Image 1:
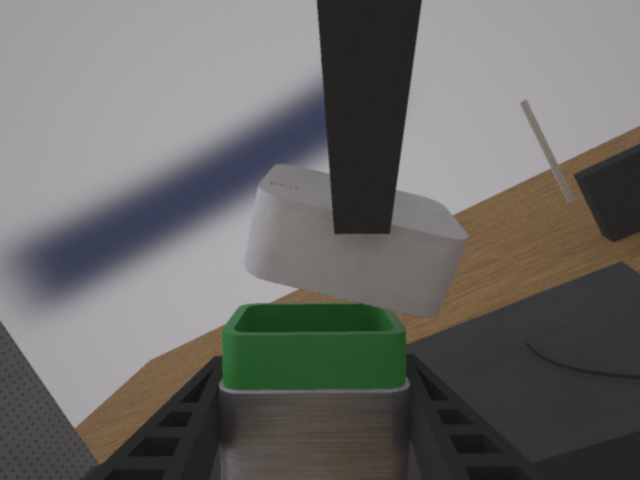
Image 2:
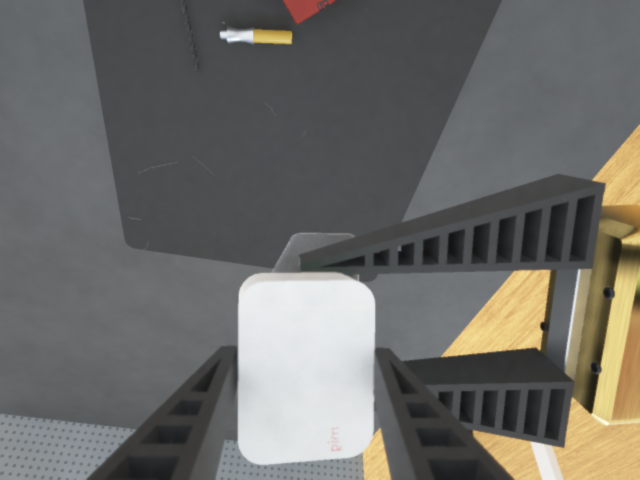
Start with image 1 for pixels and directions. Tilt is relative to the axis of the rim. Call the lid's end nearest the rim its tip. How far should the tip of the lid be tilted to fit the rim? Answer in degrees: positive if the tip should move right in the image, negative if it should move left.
+14°
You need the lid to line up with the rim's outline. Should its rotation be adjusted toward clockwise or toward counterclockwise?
It should be adjusted toward counterclockwise.
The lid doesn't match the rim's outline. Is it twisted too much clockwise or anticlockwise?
clockwise
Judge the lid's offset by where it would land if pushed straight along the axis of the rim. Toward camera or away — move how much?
2 mm toward the camera.
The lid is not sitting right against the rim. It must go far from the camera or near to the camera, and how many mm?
Near to the camera, by 2 mm.
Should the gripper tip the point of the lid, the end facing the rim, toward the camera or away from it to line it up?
Toward the camera
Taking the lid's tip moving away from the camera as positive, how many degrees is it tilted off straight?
16°
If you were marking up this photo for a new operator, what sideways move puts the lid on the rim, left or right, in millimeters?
Left, 9 mm
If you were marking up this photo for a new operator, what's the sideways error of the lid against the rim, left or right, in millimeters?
Right, 9 mm
